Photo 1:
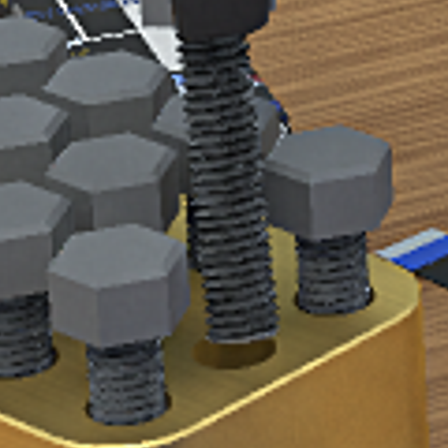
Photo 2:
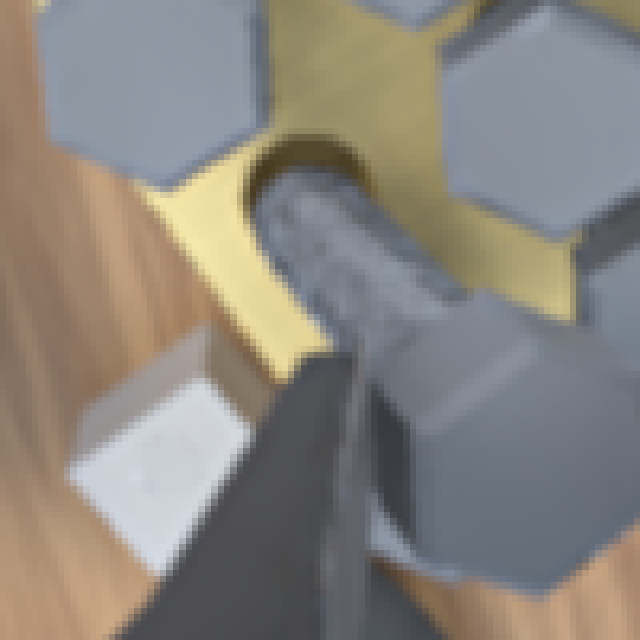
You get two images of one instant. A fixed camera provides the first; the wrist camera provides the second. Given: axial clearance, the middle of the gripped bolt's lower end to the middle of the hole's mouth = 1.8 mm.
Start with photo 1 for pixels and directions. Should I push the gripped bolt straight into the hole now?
No. Swing the gripped bolt's rear end 2.4° to the right and 15.6° nearer to the camera, pivoting on its tip. Move the gripped bolt 1.5 mm to the left. Then guide it straight in.
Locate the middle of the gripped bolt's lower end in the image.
(244, 336)
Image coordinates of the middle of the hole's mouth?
(234, 349)
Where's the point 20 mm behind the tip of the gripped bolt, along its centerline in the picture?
(228, 188)
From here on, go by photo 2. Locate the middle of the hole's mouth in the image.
(309, 198)
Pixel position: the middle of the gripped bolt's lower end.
(309, 222)
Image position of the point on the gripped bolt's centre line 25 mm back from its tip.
(402, 324)
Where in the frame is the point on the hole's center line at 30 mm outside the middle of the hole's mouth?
(307, 325)
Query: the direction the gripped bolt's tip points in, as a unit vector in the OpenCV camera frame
[-0.35, -0.31, 0.88]
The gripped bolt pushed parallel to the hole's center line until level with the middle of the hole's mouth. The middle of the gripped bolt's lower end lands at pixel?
(309, 215)
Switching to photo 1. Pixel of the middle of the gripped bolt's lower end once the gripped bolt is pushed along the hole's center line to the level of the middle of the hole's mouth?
(245, 348)
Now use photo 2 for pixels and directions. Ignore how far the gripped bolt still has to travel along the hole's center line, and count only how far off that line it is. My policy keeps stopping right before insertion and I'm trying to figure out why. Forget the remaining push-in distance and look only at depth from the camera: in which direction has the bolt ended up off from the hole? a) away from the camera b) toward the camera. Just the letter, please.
a
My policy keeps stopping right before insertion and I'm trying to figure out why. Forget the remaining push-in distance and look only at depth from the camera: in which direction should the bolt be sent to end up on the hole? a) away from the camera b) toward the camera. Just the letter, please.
b
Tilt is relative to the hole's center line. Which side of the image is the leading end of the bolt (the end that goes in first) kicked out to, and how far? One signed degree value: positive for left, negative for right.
15.7°
